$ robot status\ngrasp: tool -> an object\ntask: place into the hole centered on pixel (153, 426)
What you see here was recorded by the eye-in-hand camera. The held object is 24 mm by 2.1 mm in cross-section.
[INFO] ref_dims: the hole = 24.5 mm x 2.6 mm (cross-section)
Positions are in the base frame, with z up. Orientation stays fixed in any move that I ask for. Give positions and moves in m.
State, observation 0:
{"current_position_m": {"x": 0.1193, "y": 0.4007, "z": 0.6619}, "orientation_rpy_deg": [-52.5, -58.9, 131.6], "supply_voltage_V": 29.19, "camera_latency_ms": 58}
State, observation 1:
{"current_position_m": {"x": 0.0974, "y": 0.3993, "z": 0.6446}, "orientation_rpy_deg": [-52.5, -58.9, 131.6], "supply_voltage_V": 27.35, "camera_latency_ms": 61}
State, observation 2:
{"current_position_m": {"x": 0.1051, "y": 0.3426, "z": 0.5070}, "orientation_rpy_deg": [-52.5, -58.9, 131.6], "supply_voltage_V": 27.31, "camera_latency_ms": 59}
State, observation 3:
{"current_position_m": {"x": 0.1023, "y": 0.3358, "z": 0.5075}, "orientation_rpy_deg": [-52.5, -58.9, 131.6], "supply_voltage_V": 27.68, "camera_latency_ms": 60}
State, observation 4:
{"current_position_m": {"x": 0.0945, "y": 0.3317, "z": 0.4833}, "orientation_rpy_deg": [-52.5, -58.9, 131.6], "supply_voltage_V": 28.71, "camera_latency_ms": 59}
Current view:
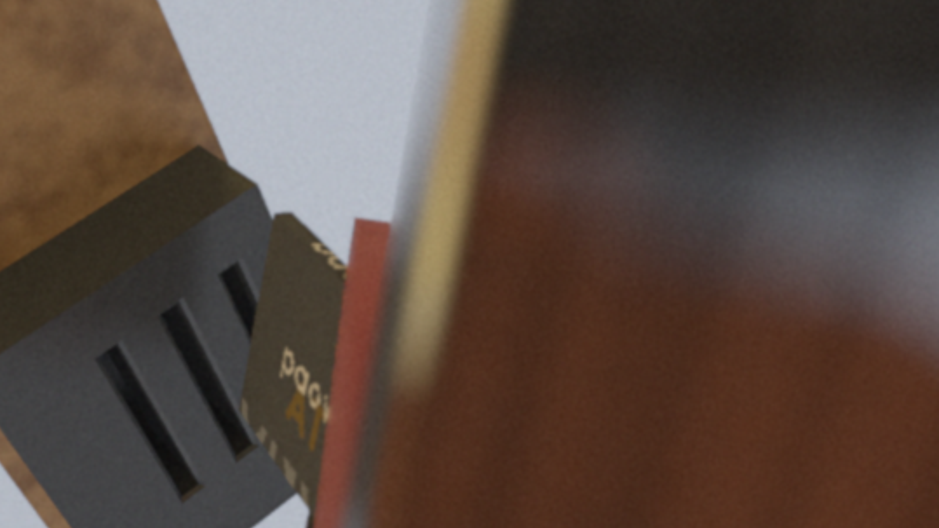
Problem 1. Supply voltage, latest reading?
28.71 V
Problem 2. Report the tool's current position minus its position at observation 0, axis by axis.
{"x": -0.0248, "y": -0.0690, "z": -0.1786}
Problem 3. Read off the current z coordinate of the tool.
0.4833
